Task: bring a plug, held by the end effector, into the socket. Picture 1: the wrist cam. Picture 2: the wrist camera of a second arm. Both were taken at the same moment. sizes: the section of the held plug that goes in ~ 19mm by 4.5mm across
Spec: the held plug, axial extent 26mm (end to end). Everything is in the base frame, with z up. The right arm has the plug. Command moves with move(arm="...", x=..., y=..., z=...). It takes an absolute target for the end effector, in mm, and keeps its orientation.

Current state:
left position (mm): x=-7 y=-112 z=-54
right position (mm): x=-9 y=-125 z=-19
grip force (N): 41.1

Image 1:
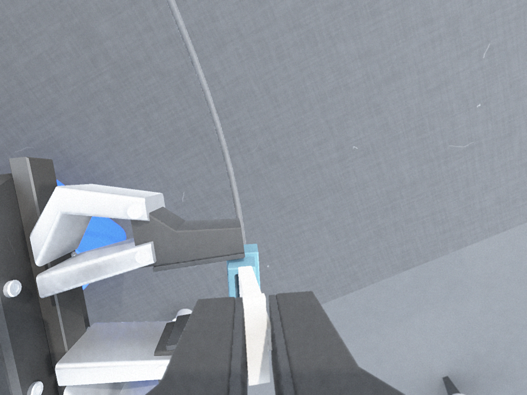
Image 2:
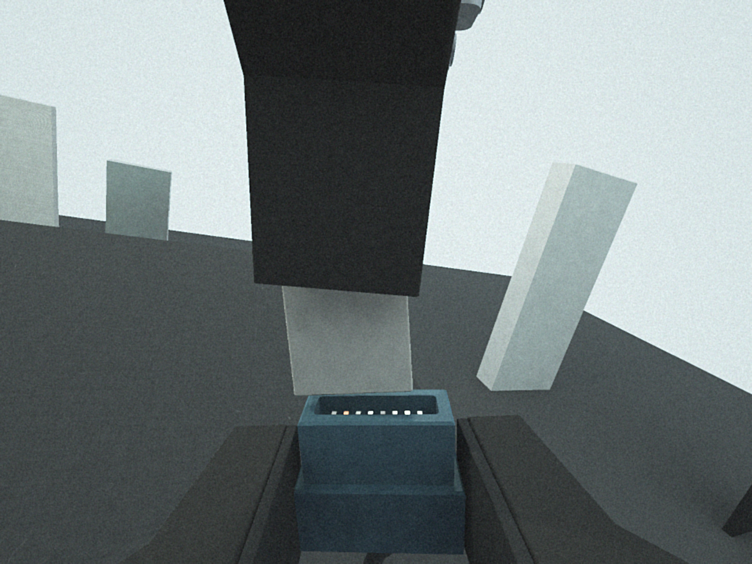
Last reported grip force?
41.1 N

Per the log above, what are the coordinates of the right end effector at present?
x=-9 y=-125 z=-19
